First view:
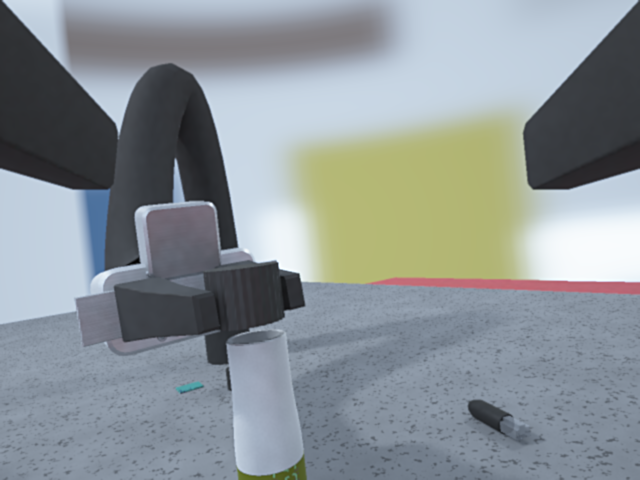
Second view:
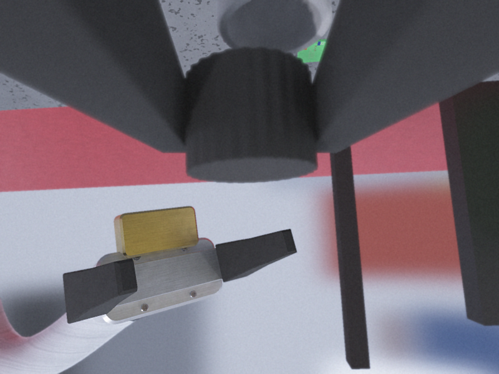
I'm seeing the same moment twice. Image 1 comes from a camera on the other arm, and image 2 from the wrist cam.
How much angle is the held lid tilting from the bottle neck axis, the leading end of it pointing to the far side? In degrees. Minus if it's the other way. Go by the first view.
0
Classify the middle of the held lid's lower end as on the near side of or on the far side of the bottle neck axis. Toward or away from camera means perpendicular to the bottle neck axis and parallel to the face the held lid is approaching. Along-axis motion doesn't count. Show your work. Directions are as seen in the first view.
The first view: leading end at (247, 321), bottle neck at (256, 336)
The second view: leading end at (248, 82), bottle neck at (273, 28)
Let g be the gap along the axis, d the offset away from the first view's camera, and s the offset to the right in the first view
s ≈ -2.5 mm
In the first view it looks 5.9 mm out along the axis: 0.98 g + 0.21 d = 5.9
In the second view it looks 10.4 mm out along the axis: 0.83 g - 0.5 d + 0.26 s = 10.4
Solving: g = 7.9 mm, d = -8.9 mm
Final answer: Near side
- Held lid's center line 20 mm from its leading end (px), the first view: (241, 268)
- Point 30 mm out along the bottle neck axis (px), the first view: (247, 261)
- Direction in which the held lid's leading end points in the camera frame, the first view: [0.12, 0.99, 0.00]
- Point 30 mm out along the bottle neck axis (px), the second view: (281, 169)
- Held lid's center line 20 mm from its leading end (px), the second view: (251, 168)
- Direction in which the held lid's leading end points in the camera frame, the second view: [-0.04, -0.99, 0.14]
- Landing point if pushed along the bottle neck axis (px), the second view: (246, 49)
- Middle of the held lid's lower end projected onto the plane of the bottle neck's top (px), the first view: (250, 342)
